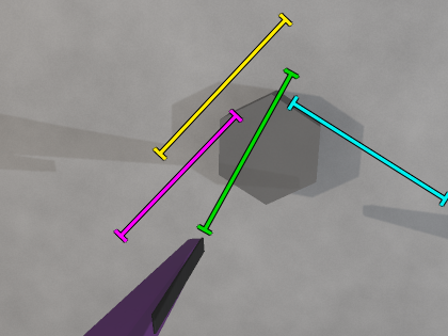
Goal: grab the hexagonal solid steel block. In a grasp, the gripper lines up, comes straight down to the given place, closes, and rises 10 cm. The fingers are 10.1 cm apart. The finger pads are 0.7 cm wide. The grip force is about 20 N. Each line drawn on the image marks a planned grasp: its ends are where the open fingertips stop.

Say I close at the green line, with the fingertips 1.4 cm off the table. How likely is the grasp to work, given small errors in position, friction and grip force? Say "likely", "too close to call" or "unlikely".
likely
